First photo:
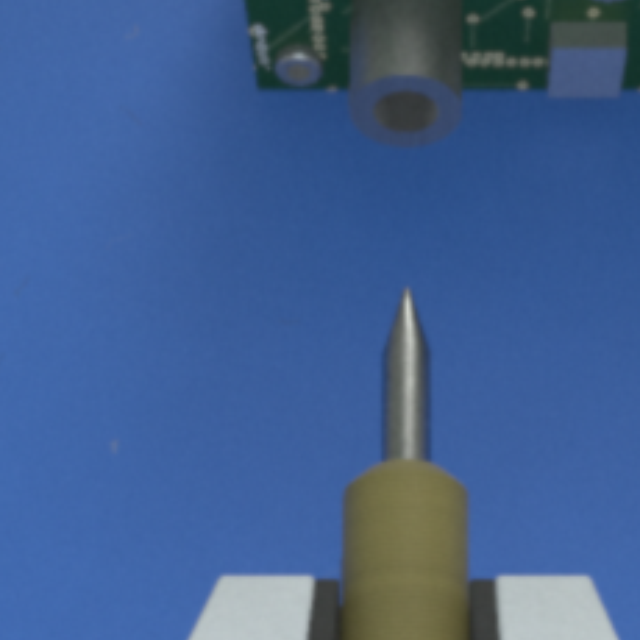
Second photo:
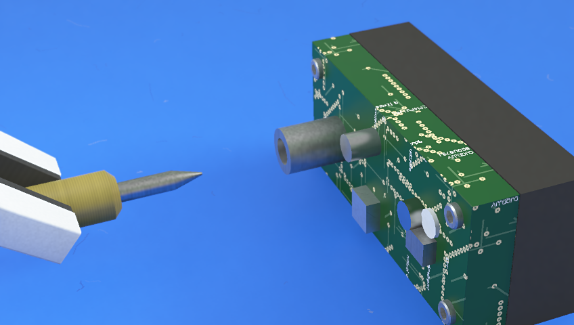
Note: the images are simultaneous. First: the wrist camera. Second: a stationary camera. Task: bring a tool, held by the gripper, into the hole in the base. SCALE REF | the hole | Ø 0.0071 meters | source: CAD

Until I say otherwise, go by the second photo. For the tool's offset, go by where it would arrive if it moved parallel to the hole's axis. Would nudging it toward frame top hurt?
No
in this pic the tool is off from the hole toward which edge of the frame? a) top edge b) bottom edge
b
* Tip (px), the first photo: (406, 290)
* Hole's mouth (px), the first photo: (405, 112)
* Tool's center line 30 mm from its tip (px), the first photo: (405, 556)
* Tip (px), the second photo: (201, 173)
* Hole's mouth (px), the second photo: (282, 151)
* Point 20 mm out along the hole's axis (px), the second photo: (207, 168)
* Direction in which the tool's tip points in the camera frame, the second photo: [0.93, -0.22, 0.29]
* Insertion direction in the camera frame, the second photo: [0.93, -0.22, 0.29]
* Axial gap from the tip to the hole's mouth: 21.7 mm
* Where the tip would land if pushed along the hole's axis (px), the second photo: (282, 154)
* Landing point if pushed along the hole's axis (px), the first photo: (407, 117)
